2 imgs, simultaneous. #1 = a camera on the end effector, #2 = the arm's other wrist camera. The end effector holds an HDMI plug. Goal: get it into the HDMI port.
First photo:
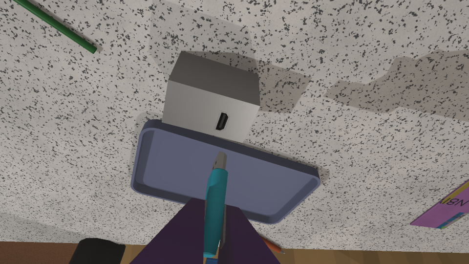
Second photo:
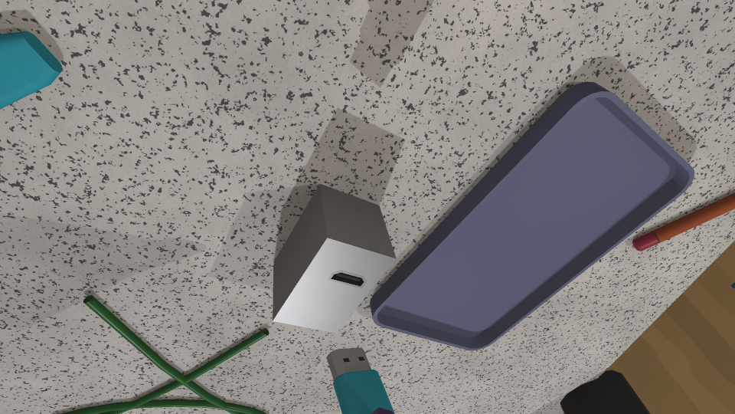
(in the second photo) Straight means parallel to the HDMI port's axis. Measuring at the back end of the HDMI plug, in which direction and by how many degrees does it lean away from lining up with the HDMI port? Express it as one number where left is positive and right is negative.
-11°
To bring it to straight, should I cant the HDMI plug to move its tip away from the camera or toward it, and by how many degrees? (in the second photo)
Tip away from the camera, 6°
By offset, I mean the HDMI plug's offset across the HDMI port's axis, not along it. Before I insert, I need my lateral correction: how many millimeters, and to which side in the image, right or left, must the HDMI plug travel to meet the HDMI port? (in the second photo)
5.1 mm, right
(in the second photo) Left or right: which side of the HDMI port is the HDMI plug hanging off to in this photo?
left
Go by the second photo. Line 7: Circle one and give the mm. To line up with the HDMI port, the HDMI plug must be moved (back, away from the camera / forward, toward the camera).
Back, away from the camera, 3.6 mm
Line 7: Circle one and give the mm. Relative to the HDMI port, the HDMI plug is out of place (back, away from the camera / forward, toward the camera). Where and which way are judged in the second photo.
Forward, toward the camera, 3.6 mm
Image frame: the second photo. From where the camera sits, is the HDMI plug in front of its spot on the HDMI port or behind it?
in front
